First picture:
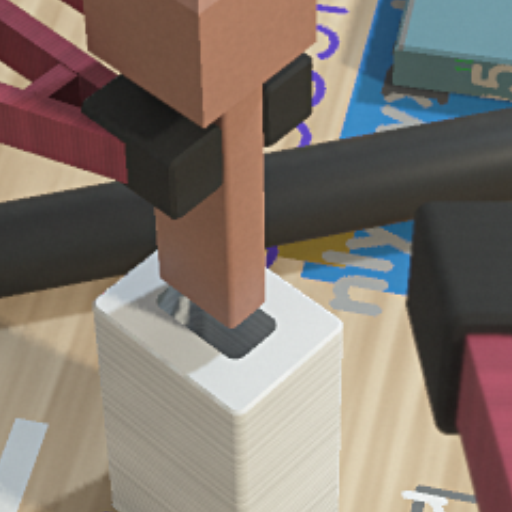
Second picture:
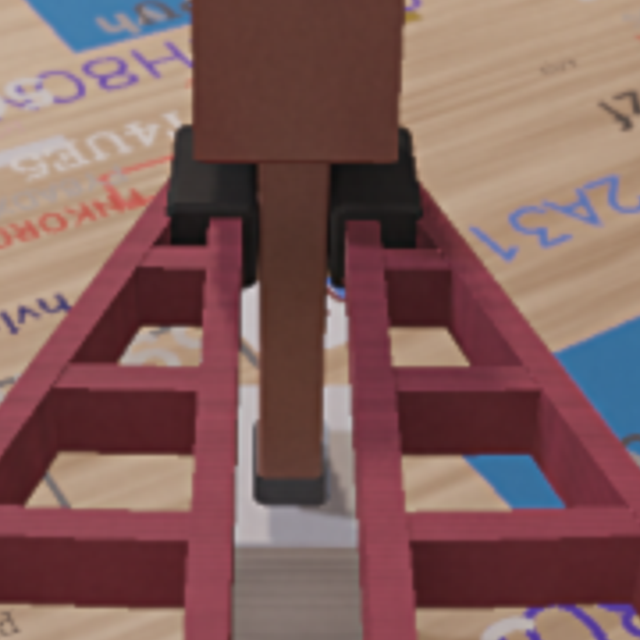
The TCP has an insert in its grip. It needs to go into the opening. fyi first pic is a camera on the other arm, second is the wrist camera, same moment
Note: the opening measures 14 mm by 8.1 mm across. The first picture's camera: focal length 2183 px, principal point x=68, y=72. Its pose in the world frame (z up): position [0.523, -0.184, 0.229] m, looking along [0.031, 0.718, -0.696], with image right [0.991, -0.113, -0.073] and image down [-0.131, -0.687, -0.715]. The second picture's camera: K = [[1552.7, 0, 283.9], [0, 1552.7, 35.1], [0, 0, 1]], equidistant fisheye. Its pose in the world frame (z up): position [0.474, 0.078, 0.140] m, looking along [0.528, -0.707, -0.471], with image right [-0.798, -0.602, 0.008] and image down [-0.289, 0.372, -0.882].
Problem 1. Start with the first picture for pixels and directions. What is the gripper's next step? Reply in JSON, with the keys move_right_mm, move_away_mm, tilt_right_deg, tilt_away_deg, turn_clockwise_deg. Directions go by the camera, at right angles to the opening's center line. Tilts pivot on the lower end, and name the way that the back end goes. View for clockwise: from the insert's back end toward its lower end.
{"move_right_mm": 0.4, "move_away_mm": -0.6, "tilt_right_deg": 0, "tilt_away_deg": 0, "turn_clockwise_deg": 0}
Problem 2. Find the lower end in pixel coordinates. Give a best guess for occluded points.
x=212, y=292
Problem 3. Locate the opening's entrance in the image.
x=216, y=312
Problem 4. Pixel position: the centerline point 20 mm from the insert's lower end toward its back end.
x=207, y=177
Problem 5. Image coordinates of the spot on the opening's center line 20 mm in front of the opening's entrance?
x=211, y=200
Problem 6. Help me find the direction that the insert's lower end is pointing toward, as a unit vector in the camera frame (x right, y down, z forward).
[0.07, 0.71, 0.70]
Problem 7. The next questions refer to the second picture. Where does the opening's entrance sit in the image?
x=291, y=459
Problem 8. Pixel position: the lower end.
x=289, y=442
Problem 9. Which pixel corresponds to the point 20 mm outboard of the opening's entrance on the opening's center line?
x=293, y=311
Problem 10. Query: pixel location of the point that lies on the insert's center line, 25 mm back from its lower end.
x=292, y=248
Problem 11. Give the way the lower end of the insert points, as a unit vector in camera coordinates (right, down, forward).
[-0.01, 0.88, 0.47]
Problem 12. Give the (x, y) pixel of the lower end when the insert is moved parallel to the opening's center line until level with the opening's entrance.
x=289, y=464
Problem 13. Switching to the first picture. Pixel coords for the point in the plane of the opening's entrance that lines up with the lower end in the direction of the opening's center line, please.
x=213, y=308
